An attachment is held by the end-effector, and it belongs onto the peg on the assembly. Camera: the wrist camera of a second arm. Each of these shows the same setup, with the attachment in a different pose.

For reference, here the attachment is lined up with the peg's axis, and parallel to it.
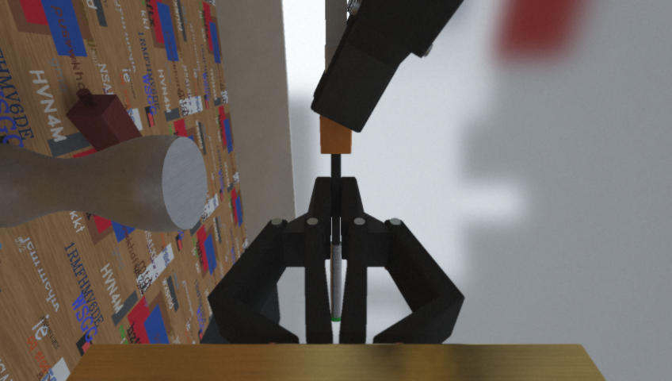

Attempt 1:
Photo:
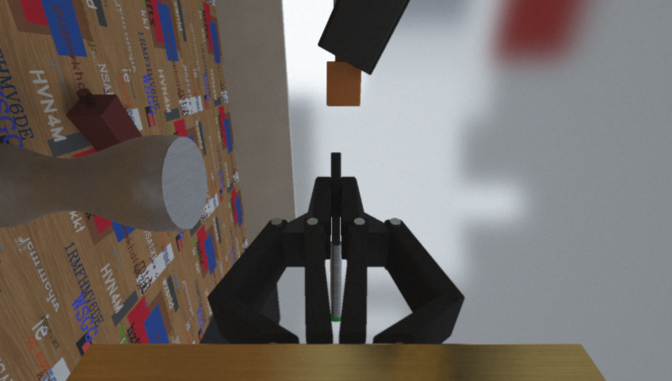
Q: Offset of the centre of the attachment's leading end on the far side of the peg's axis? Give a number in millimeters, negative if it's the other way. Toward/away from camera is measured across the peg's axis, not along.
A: 0
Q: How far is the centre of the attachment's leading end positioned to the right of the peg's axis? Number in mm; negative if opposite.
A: 3
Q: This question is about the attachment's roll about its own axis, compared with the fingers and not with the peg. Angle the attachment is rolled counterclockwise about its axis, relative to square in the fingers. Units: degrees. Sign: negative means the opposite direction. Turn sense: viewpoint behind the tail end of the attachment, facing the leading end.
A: 0

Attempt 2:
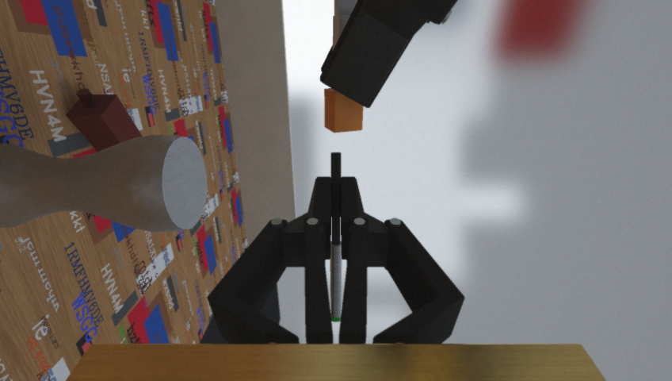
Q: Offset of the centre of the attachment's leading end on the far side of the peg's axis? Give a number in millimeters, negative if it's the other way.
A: 0
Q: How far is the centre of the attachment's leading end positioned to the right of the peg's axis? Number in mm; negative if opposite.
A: 3
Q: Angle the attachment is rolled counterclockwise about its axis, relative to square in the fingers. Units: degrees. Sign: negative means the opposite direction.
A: 22

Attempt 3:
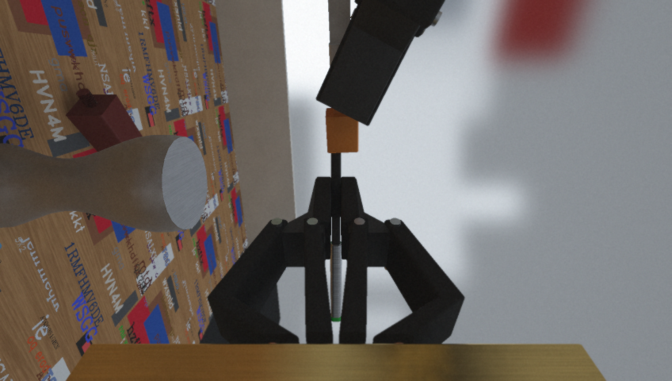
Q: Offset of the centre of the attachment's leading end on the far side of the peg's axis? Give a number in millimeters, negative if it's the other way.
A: 0
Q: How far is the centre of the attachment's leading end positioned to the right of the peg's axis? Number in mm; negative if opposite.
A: 3
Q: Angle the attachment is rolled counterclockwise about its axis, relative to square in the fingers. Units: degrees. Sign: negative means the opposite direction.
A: 0

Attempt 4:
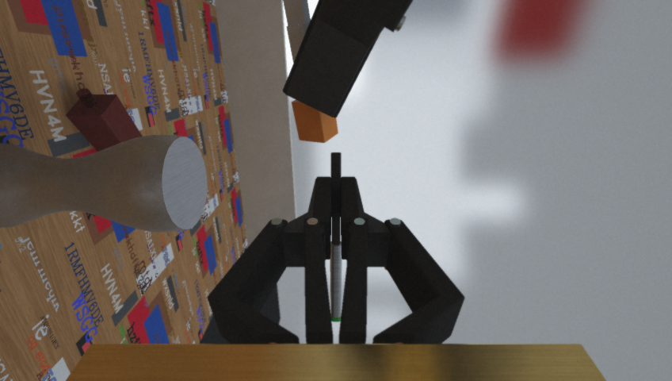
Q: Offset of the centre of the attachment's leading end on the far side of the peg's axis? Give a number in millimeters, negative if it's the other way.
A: -4
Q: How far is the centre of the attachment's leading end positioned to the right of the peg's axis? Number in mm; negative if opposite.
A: -8
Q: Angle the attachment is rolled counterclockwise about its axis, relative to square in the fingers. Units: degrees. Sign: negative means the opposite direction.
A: -31
